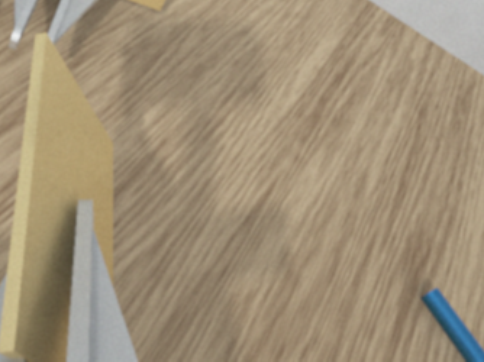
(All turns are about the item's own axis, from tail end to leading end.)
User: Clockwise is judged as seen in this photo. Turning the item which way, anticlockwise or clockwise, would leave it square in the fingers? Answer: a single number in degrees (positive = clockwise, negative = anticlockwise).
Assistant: 16

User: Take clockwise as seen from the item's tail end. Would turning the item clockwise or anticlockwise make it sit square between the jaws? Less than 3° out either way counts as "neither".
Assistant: Clockwise

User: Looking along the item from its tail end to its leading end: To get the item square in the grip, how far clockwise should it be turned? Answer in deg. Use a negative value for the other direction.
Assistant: 16
